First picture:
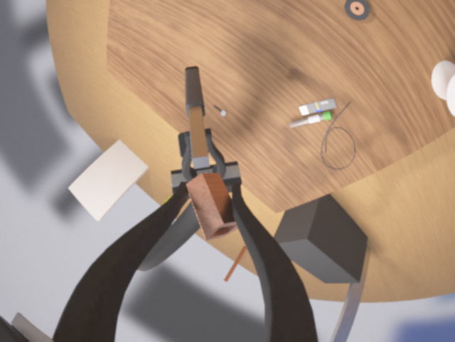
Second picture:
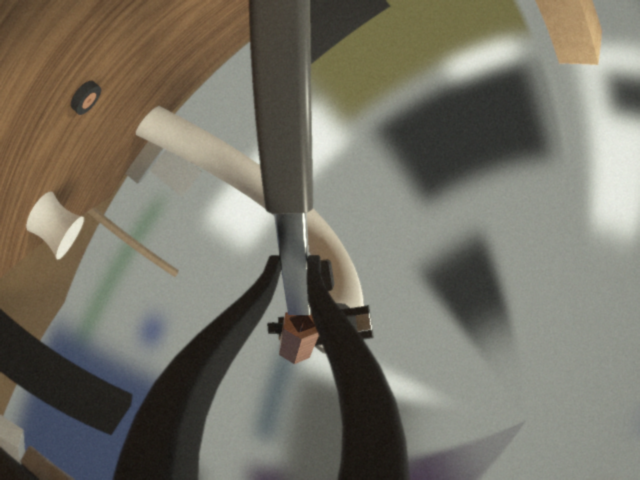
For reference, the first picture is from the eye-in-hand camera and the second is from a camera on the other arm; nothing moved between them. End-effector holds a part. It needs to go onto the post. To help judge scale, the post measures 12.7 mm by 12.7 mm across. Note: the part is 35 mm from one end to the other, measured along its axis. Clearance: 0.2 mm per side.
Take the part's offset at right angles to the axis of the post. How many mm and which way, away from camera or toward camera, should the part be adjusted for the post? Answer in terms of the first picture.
4.5 mm away from the camera.
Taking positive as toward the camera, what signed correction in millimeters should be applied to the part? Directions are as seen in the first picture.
-4.5 mm
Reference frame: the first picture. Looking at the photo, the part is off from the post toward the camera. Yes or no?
Yes
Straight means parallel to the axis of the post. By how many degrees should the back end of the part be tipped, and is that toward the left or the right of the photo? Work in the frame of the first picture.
12.5°, toward the left.
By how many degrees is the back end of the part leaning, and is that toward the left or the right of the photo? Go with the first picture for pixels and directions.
12.5°, toward the right.
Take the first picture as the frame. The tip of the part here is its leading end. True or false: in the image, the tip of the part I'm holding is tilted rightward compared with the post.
False
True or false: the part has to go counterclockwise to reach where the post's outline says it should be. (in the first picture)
True.
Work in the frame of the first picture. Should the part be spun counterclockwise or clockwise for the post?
Counterclockwise
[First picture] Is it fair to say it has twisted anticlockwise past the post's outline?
No
